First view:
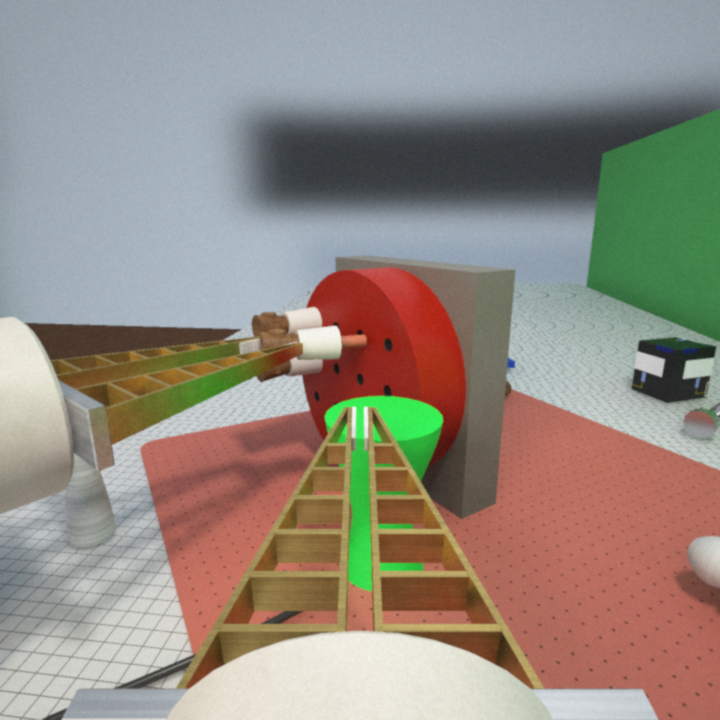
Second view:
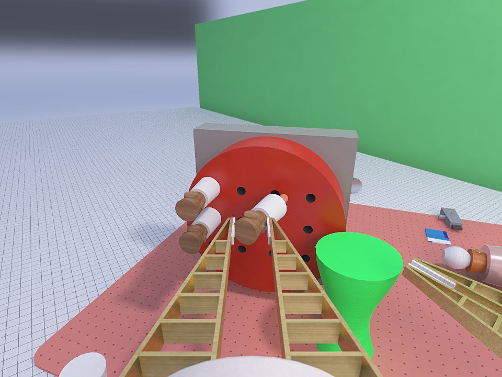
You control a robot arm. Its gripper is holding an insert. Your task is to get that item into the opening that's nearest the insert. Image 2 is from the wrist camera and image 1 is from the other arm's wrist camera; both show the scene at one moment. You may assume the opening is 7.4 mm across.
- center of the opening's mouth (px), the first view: (360, 335)
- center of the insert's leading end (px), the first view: (364, 340)
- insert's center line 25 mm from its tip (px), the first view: (323, 343)
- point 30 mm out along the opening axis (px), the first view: (316, 342)
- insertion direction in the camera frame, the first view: [0.82, -0.15, 0.55]
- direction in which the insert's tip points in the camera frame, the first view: [0.94, -0.08, 0.32]
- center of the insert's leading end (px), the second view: (284, 198)
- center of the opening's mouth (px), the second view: (274, 194)
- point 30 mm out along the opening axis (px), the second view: (267, 211)
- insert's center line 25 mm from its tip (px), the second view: (269, 210)
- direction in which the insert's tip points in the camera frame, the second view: [0.49, -0.33, 0.81]
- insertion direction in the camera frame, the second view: [0.25, -0.37, 0.89]
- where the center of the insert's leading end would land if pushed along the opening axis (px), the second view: (284, 197)
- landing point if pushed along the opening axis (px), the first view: (367, 340)
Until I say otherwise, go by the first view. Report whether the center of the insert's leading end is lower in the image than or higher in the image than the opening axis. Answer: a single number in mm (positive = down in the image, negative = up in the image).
+3
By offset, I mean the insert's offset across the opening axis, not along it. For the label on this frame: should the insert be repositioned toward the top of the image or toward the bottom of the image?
Top
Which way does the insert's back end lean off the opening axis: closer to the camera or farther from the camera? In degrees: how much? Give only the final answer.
15° farther
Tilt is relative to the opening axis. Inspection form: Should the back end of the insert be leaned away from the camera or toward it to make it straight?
The back end should be leaned 15° toward the camera.
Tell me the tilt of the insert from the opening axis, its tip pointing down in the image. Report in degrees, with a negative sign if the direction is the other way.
+5
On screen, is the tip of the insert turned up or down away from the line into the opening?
down
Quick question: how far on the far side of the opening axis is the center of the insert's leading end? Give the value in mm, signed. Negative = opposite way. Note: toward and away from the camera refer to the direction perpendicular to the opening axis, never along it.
-7
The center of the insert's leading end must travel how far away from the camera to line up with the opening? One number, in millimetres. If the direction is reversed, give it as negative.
+7
